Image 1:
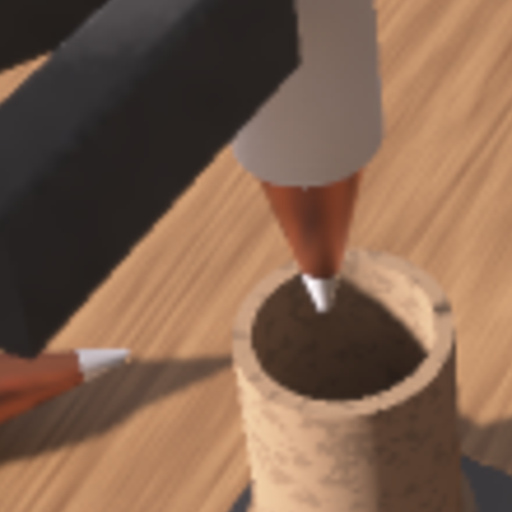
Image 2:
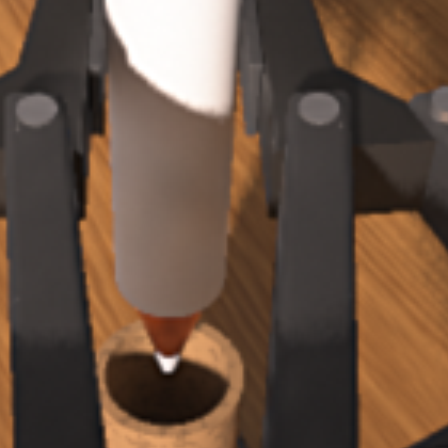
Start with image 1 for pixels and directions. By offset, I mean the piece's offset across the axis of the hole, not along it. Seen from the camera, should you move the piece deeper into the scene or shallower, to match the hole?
Deeper
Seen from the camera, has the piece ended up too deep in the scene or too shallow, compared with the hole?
Too shallow
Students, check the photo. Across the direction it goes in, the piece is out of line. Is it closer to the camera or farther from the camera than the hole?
Closer
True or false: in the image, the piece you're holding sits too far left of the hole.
True
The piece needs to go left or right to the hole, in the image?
Right
